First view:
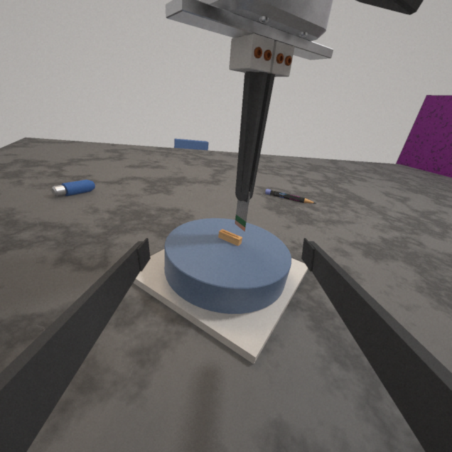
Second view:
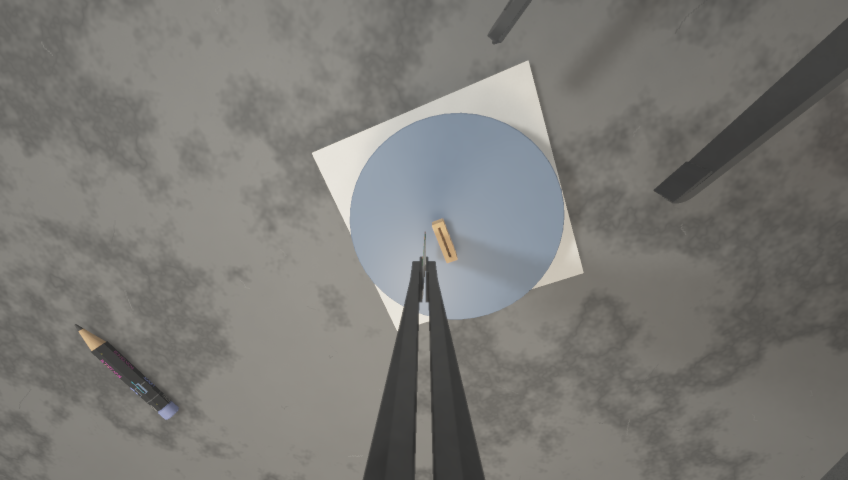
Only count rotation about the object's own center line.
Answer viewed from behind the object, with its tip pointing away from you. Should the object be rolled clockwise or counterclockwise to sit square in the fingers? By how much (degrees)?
4° counterclockwise
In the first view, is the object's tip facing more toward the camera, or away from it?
away
